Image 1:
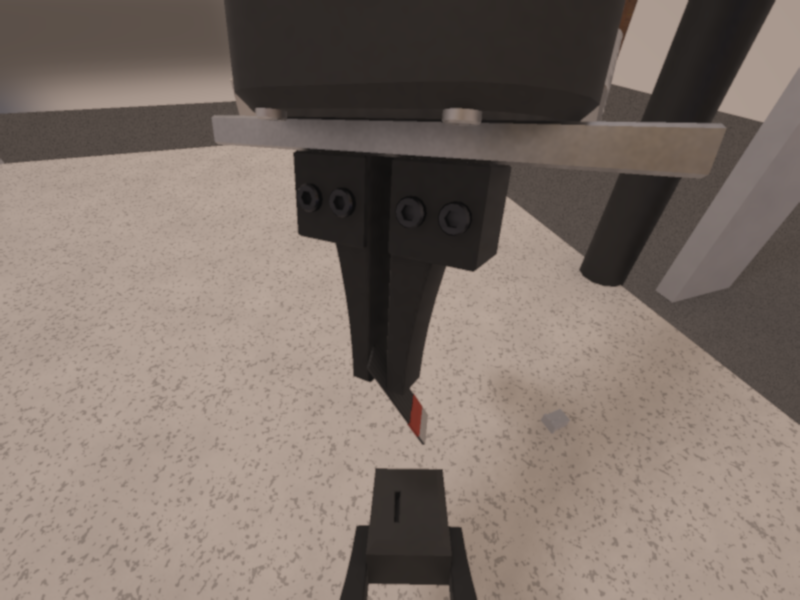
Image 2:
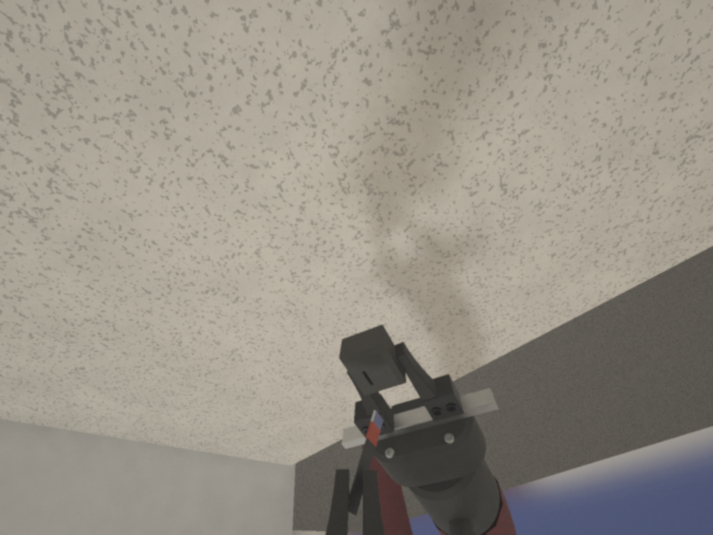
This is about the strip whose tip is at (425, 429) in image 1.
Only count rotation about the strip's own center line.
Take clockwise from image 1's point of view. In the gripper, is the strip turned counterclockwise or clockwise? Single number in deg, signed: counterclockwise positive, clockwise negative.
22

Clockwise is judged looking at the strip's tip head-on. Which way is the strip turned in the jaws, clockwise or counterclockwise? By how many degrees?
clockwise, 22 degrees

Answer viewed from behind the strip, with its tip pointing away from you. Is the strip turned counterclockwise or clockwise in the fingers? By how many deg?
counterclockwise, 22 degrees

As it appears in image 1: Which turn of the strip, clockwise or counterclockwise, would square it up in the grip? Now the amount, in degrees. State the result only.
clockwise, 22 degrees
